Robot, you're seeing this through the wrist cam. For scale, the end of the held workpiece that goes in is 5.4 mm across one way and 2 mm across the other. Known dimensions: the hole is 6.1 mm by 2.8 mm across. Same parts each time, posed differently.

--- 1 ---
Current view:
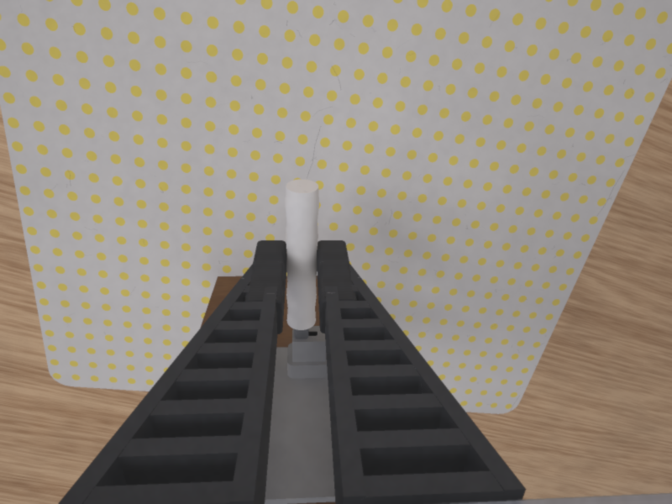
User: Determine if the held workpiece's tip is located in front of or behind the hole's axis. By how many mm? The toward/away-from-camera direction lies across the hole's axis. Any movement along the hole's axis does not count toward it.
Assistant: in front, 2 mm
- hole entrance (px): (309, 333)

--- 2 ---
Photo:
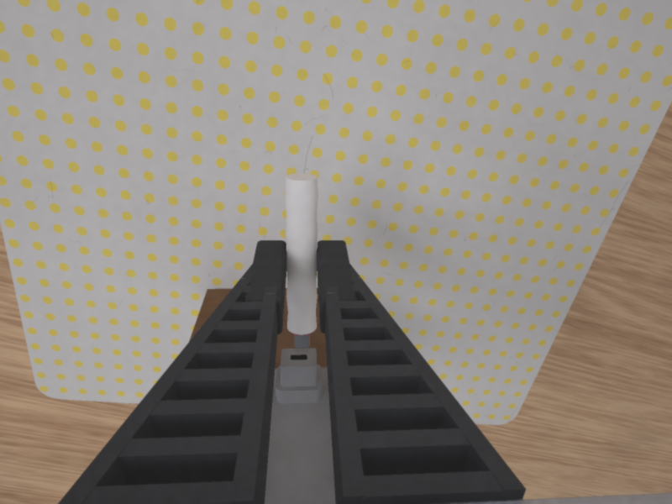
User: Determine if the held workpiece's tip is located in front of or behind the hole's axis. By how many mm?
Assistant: 0 mm
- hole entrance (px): (298, 357)

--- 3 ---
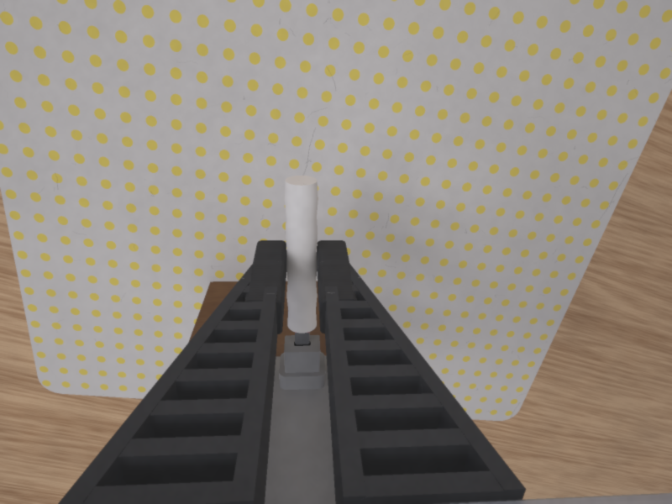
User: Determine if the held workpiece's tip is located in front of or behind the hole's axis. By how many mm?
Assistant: 0 mm
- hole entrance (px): (302, 343)

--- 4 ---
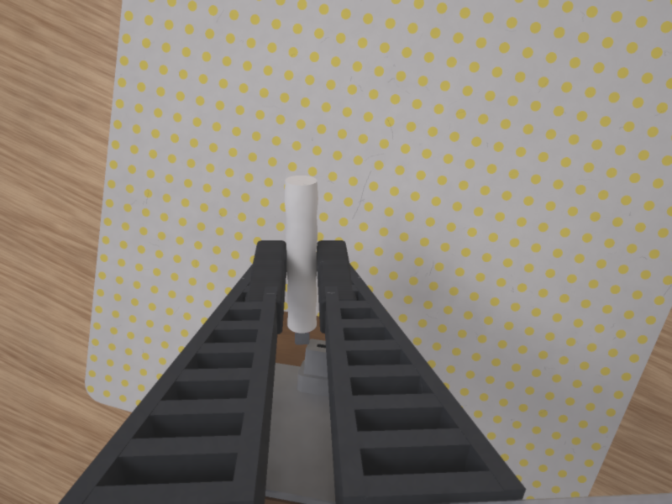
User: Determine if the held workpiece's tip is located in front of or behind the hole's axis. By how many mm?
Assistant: in front, 1 mm
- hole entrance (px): (325, 346)

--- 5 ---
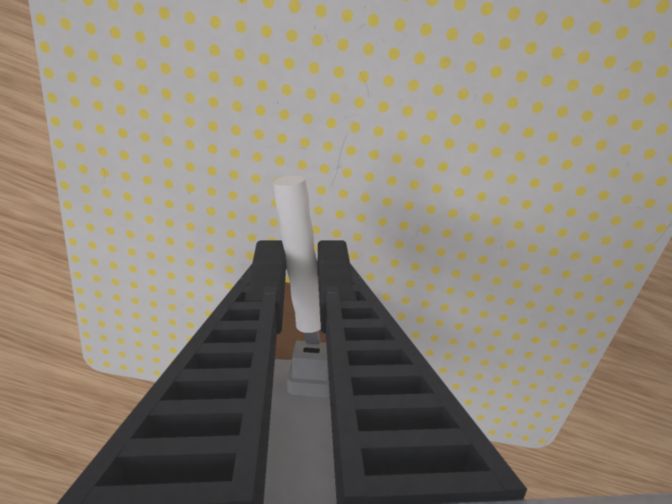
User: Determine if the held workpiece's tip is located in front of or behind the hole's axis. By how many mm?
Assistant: behind, 1 mm
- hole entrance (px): (311, 350)

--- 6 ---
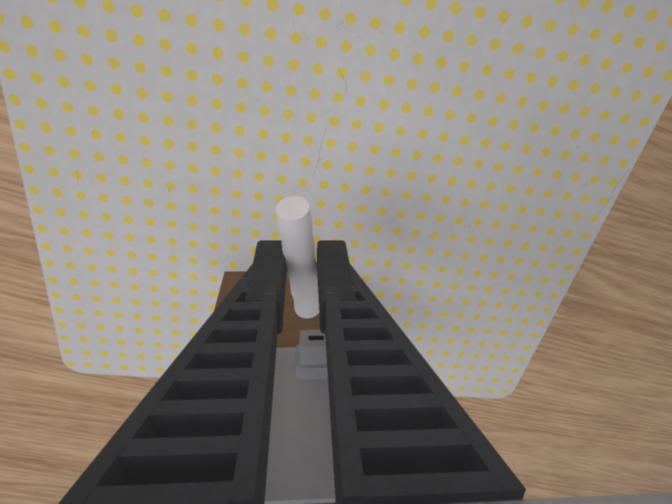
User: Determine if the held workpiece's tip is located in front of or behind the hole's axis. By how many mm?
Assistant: behind, 4 mm
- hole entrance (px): (316, 337)

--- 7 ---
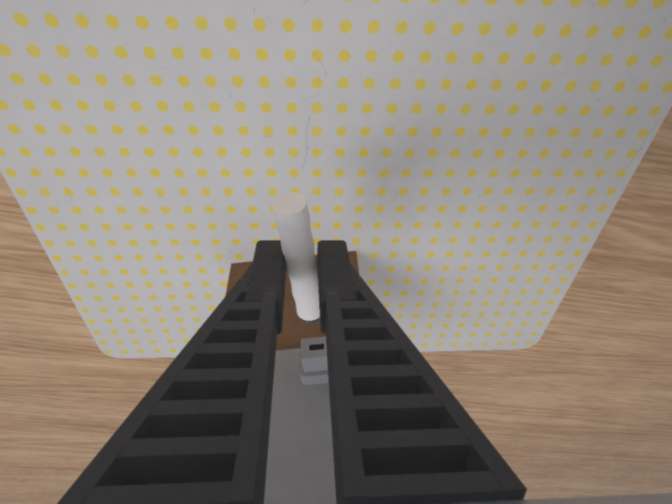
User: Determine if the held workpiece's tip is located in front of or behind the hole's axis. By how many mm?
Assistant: behind, 5 mm
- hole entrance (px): (316, 347)

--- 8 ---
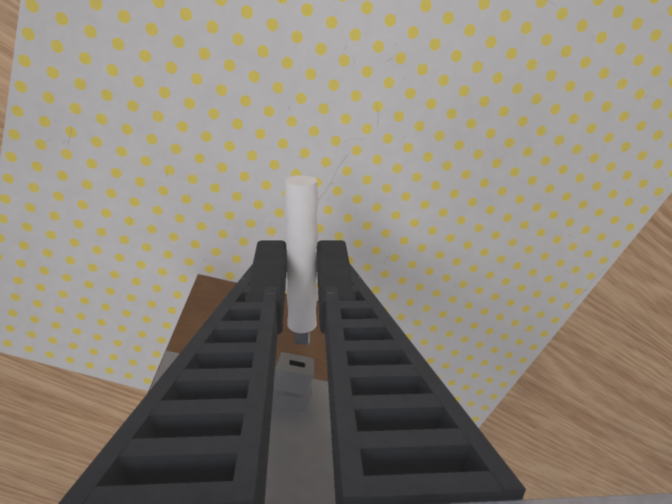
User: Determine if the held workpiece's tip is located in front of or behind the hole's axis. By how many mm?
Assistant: behind, 3 mm
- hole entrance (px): (297, 363)
